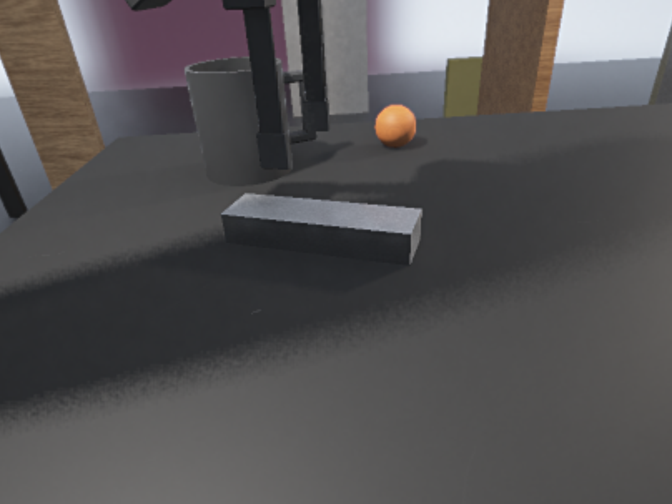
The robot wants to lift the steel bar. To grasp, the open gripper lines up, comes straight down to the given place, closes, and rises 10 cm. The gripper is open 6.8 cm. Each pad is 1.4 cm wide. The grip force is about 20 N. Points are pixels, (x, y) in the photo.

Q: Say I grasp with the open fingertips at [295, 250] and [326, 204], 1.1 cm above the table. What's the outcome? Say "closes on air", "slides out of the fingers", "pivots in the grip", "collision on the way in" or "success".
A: success
